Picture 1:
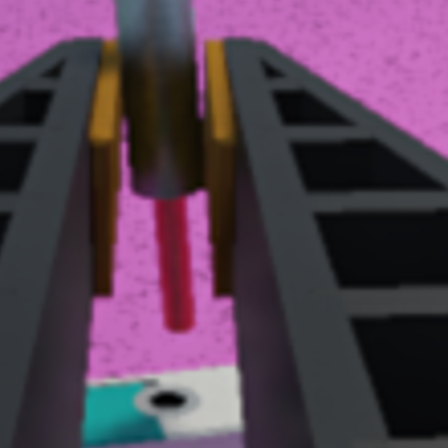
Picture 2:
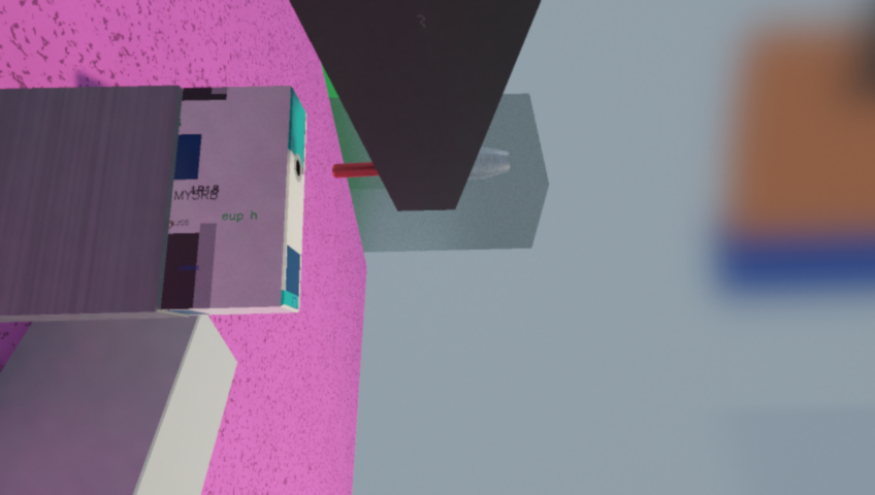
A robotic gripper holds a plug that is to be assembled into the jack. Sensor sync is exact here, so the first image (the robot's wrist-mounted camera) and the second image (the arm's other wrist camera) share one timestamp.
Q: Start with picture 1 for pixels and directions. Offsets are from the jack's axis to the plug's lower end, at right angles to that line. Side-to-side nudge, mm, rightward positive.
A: -1.4 mm
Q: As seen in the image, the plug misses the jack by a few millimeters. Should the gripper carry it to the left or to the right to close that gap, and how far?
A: To the left, 1.4 mm
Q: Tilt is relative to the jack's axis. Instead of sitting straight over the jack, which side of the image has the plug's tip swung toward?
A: Right
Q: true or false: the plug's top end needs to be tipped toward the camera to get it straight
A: true
